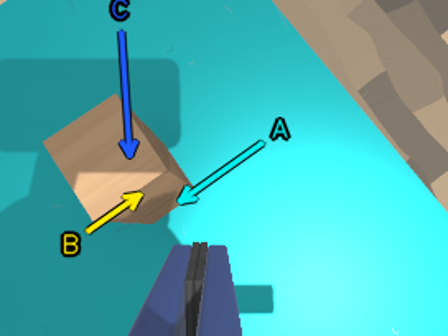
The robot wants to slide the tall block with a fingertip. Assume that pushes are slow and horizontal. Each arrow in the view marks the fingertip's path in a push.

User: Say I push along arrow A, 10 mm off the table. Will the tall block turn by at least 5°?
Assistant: Yes.
